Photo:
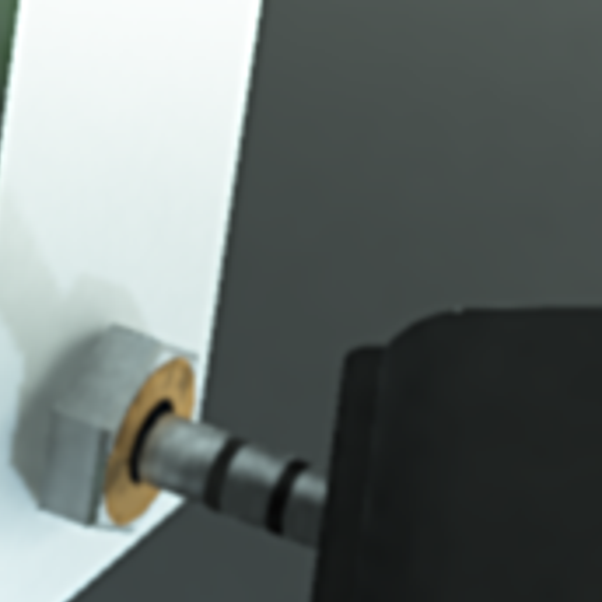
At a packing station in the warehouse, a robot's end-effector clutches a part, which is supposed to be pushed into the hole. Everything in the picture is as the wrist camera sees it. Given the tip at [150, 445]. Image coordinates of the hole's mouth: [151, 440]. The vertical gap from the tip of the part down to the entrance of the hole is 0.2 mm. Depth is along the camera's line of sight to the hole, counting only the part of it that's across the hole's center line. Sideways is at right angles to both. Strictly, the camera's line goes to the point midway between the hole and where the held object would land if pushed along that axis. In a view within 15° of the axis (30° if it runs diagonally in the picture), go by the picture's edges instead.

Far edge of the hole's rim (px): [167, 446]
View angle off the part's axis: 65°
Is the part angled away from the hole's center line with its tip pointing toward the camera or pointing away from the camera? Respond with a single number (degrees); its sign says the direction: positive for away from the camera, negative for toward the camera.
0
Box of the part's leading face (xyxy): [137, 420, 164, 470]
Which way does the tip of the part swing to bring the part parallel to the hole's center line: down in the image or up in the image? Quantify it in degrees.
0°
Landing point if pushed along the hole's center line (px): [148, 444]
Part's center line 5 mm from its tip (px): [236, 477]
